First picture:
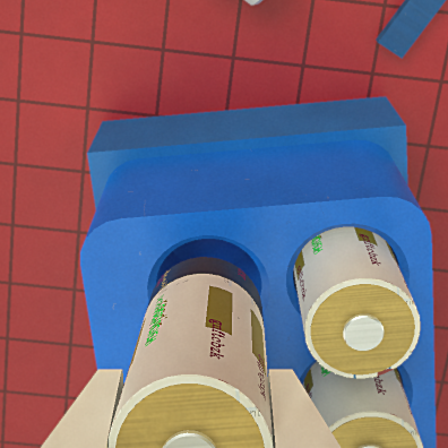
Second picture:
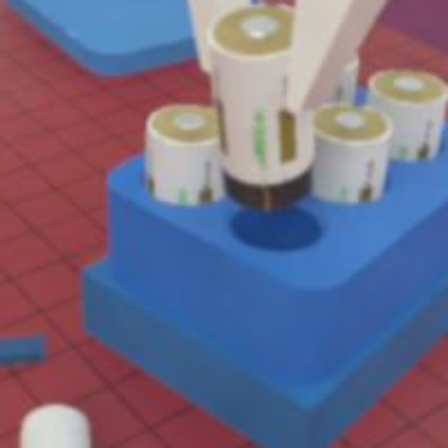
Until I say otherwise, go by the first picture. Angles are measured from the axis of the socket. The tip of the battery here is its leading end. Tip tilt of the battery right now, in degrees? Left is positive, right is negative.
-1.6°
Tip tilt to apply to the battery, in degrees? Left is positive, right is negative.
+1.6°
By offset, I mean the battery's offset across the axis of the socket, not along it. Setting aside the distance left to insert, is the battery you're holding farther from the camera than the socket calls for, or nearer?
Nearer
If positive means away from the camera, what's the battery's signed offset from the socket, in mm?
-5.7 mm
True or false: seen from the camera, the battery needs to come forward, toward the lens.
False
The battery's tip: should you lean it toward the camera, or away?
toward
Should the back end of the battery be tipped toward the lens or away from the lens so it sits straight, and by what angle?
Away from the lens, 11.1°
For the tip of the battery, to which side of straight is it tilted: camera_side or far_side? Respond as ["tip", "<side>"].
["tip", "far_side"]
